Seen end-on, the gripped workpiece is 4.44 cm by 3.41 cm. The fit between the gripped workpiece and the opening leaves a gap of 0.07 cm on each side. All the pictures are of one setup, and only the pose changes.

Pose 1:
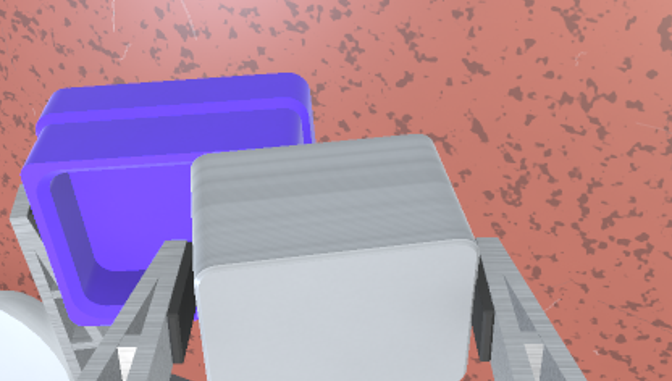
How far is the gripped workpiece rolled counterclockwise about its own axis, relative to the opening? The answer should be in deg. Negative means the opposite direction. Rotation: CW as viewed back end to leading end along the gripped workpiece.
-3.9
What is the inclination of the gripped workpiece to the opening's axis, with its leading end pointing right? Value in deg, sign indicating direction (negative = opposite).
-8.7
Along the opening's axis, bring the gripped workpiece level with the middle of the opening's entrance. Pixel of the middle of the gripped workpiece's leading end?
(316, 198)

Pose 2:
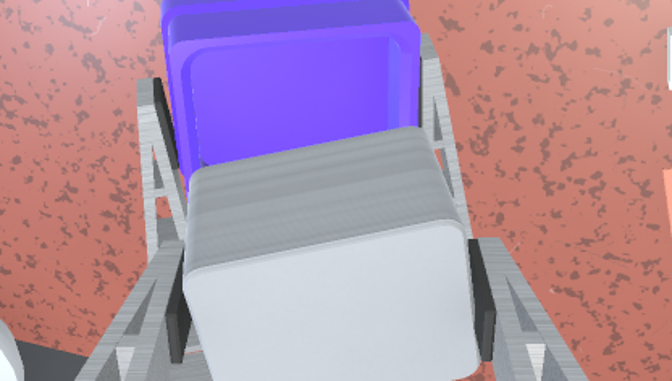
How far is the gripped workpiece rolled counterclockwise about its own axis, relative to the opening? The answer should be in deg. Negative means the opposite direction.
8.6
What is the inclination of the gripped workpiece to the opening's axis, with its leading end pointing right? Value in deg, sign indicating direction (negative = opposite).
3.9
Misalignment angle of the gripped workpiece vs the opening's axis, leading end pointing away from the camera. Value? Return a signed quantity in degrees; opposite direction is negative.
1.6
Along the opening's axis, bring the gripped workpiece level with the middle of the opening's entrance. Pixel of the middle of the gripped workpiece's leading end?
(296, 131)

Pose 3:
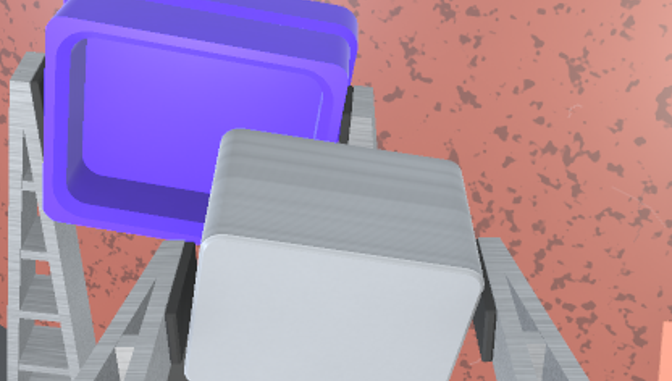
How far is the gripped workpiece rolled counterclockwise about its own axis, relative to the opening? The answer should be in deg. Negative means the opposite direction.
-0.5
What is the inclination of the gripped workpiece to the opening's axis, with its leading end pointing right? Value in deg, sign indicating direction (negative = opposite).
-2.7
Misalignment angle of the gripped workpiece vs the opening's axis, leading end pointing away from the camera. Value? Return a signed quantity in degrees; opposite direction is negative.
-4.4
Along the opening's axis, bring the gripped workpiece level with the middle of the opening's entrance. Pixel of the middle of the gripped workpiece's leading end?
(329, 209)

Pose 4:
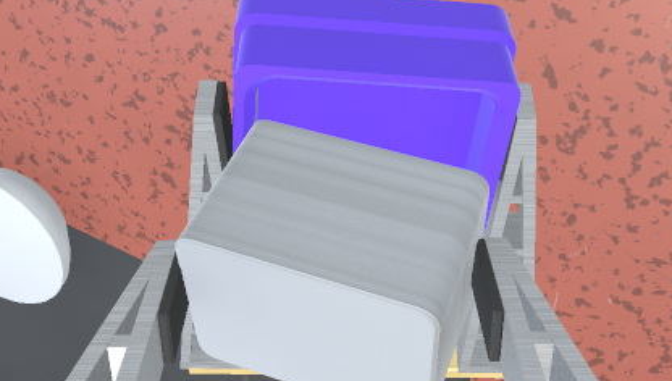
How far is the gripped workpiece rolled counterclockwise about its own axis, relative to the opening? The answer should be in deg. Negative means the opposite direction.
5.5
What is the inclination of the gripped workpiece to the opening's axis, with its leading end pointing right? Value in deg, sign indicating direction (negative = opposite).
21.5
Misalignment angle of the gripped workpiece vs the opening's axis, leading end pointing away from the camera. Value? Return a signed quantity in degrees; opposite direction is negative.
-4.5
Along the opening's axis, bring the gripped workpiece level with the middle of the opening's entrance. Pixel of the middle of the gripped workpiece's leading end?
(365, 161)

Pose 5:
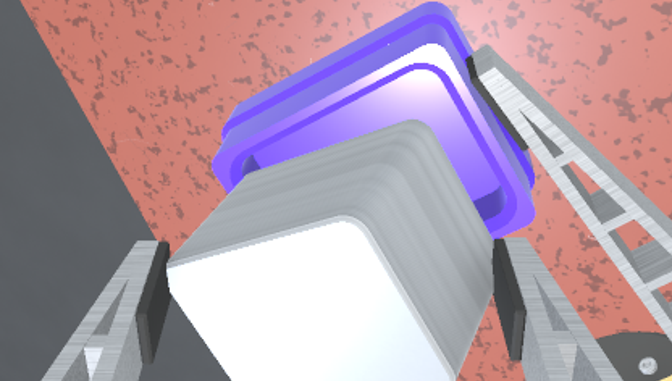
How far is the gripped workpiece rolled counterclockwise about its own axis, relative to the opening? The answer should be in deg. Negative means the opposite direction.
-1.1
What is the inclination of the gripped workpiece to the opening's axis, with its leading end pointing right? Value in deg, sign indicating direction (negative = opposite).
16.5
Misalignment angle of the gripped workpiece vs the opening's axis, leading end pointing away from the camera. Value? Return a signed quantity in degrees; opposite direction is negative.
-11.1
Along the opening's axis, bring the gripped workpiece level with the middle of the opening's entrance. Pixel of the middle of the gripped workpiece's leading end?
(373, 190)
